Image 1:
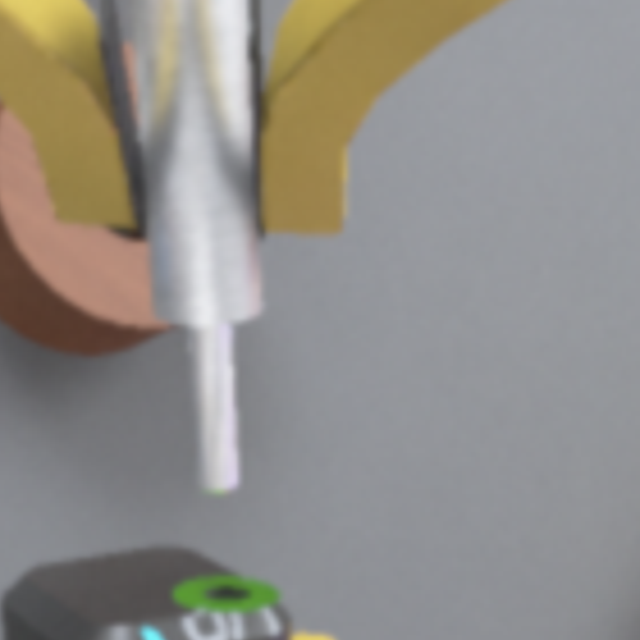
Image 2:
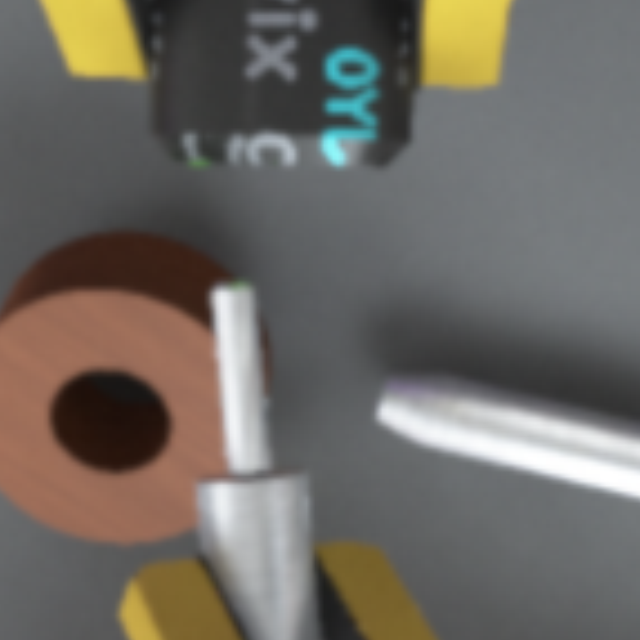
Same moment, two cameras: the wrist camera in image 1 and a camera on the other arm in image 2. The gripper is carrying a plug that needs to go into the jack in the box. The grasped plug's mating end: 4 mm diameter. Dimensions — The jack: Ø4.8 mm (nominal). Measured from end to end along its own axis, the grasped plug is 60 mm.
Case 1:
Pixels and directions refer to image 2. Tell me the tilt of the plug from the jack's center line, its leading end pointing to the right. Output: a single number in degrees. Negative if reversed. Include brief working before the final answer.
Leading end at (233, 283)
30 mm back along its center line: (262, 602)
If it were straight, that would be at (226, 599)
The difference has a component of 34.8 px to the right
At about 10.68 px/mm, that's 34.8 / 10.68 = 3.3 mm
Its tail end leans asin(3.3 / 30) = 6° that way, so its leading end points to the left
=> -6
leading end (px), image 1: (218, 488)
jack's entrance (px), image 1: (226, 594)
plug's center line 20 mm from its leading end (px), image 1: (206, 289)
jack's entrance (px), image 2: (220, 162)
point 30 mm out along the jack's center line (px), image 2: (214, 481)
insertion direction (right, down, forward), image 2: [0.03, -1.00, -0.08]
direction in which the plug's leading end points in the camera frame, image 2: [-0.09, -1.00, -0.02]
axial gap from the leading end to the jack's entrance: 11.2 mm
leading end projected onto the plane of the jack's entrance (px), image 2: (235, 162)
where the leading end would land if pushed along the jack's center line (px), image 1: (216, 597)

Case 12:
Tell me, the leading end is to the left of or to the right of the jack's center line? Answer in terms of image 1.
left
